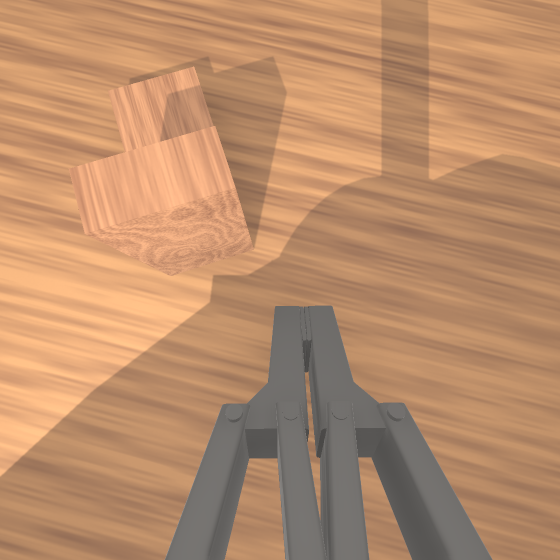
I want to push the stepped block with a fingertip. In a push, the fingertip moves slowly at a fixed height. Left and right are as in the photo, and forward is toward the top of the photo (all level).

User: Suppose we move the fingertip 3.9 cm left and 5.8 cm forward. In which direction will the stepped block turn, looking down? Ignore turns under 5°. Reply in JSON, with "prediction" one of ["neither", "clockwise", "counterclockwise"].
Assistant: {"prediction": "counterclockwise"}

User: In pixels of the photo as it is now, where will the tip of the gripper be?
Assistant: [209, 187]

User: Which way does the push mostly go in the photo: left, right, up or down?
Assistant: up

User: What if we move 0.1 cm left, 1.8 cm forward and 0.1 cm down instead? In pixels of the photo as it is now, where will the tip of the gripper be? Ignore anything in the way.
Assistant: [300, 278]

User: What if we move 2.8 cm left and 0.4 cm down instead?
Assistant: [234, 323]
